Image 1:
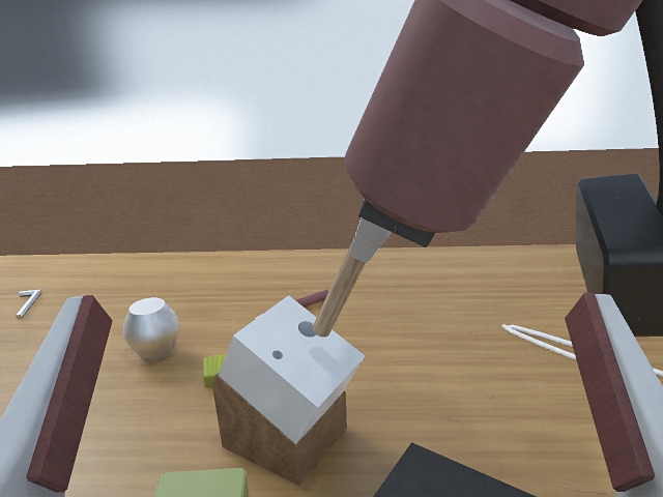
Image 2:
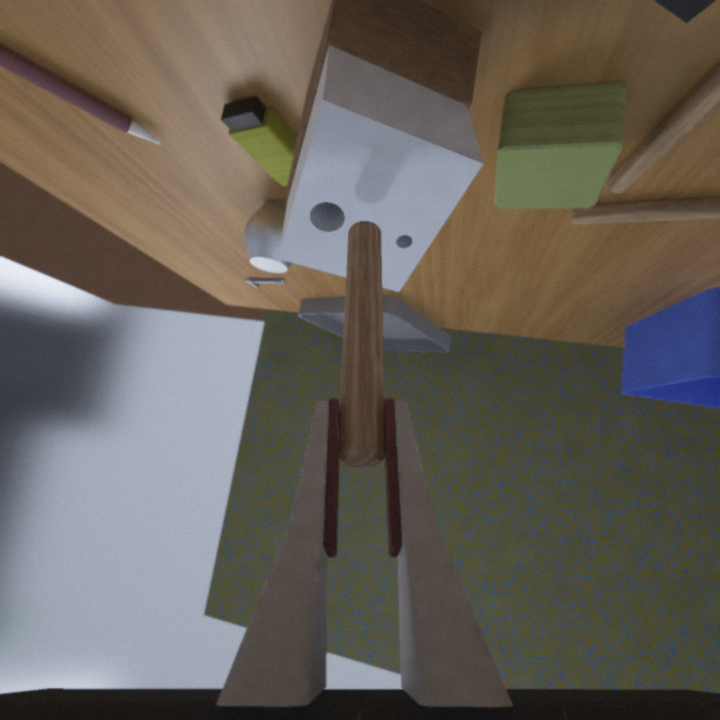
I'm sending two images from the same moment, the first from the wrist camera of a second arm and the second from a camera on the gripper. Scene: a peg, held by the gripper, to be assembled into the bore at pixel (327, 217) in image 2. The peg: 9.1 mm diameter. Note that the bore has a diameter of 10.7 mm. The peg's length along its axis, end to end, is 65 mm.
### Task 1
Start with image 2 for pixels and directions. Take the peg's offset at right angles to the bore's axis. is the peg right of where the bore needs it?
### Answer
yes

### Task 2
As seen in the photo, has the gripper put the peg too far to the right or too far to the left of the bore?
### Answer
It has put it too far to the right.

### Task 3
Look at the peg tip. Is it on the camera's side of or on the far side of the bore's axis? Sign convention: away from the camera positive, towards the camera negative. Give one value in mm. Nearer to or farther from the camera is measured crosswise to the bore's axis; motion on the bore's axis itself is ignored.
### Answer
-6.0

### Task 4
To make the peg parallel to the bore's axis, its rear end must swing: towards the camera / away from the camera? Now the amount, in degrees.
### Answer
Towards, 1°
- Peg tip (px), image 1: (320, 331)
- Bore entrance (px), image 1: (307, 329)
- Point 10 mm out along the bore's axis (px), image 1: (314, 316)
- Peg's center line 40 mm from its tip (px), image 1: (349, 272)
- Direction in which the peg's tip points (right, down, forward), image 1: [-0.33, 0.75, 0.57]
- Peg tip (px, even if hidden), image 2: (364, 231)
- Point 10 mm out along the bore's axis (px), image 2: (325, 239)
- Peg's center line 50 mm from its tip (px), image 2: (362, 390)
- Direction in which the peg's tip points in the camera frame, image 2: [0.02, -0.84, 0.54]
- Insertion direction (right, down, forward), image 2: [0.01, -0.83, 0.56]
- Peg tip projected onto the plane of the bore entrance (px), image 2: (364, 202)
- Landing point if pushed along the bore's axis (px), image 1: (311, 348)
